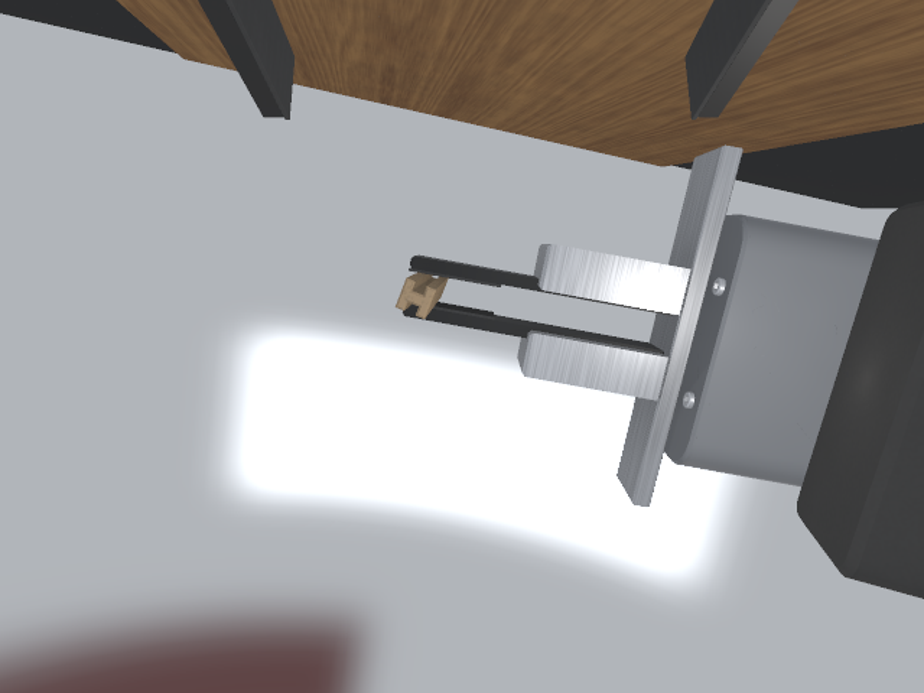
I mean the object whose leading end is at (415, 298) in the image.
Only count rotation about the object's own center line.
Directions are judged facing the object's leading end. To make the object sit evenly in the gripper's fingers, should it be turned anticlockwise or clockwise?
Anticlockwise
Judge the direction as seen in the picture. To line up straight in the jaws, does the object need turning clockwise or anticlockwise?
Anticlockwise
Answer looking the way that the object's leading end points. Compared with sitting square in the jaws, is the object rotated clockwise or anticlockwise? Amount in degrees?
Anticlockwise, 12°
